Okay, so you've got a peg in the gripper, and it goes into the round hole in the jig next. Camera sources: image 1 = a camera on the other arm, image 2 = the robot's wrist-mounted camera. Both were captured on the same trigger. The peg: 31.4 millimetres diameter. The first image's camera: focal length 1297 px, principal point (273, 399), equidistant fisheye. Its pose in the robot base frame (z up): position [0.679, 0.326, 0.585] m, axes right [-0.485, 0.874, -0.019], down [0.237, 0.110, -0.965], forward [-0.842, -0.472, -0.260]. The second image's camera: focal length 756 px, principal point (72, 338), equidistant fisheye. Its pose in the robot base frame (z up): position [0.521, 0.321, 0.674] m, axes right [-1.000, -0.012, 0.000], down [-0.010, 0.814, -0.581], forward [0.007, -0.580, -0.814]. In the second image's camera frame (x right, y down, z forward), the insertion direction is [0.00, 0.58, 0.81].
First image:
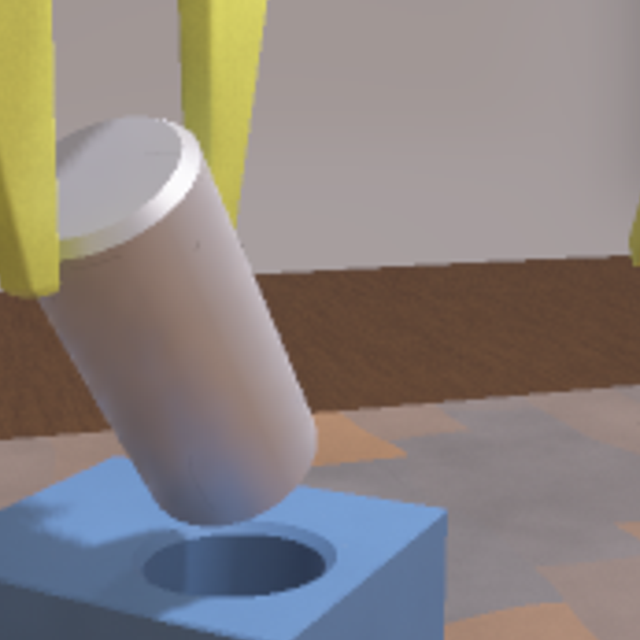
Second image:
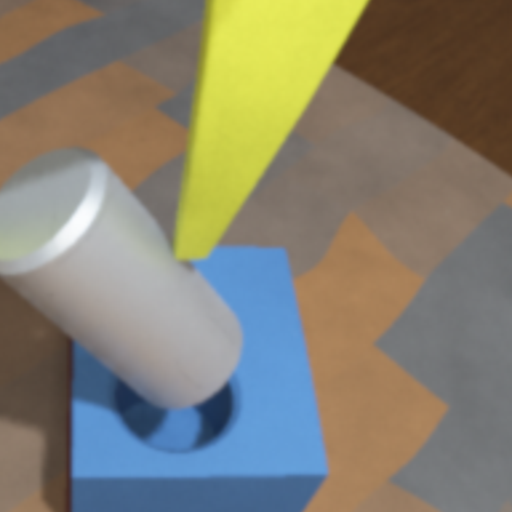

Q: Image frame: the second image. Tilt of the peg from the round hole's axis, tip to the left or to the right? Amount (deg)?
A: Right, 34°

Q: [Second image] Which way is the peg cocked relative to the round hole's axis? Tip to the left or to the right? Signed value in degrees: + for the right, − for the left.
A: 34

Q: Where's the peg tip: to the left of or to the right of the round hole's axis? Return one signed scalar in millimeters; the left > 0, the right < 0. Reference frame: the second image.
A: -2

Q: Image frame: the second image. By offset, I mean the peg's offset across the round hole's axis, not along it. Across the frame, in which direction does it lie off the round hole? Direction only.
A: right
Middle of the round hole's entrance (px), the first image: (233, 556)
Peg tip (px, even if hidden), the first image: (234, 461)
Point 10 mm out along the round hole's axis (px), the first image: (232, 503)
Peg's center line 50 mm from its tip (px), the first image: (131, 254)
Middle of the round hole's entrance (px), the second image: (175, 392)
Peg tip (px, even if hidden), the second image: (189, 356)
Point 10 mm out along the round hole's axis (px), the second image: (179, 373)
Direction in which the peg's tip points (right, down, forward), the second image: [0.57, 0.48, 0.67]
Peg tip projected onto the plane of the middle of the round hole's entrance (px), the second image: (181, 391)
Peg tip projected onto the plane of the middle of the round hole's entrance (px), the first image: (237, 552)

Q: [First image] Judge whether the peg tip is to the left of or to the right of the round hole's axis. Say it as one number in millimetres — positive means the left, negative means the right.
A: -1
